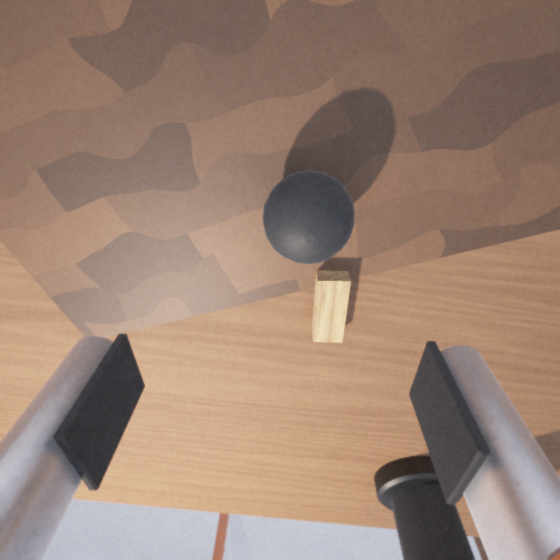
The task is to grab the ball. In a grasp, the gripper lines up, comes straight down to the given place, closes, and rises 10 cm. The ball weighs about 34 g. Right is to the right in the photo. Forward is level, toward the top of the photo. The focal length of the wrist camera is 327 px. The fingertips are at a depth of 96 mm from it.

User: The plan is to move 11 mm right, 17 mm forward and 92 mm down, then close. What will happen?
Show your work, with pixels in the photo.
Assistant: Open fingertips: (223, 197) and (388, 199)
Their height above the table: 27 mm
Way in: clear.
The fingers overlap it by 20 mm from their tips.
Width at the pads: 46 mm
Once gripped, the pads press on it about 15° from head-on.
Weight: about 34 g
Center of mass: (308, 218), 12 mm horizontally from the middle of where it's gripped
The pads can hold that.
Answer: It's held firmly, and lifts cleanly.
